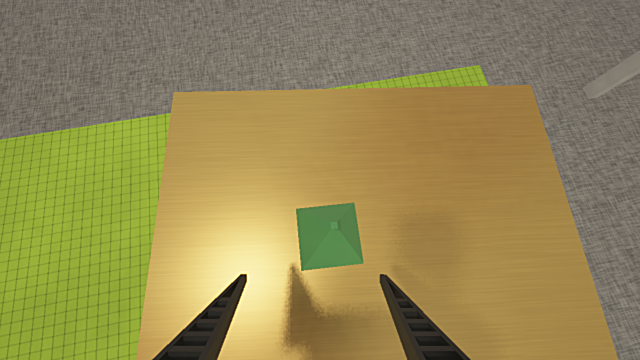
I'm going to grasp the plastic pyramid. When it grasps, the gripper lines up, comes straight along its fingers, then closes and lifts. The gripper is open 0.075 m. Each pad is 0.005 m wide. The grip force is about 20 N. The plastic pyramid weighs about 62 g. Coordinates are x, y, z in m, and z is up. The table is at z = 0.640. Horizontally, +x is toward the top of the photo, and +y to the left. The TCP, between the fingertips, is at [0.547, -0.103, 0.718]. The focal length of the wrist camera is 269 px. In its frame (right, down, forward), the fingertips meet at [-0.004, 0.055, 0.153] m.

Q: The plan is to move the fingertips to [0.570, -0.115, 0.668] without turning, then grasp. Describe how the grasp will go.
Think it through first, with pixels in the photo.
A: Open fingertips: [280, 242] and [377, 243]
Their height above the table: 0.028 m
Way in: clear.
The fingers overlap it by 0.013 m from their tips.
Width at the pads: 0.033 m
Once gripped, the pads press on it about 20° from head-on.
Weight: about 62 g
Center of mass: [330, 233]
The pads can hold that.
Answer: It's held firmly, and lifts cleanly.
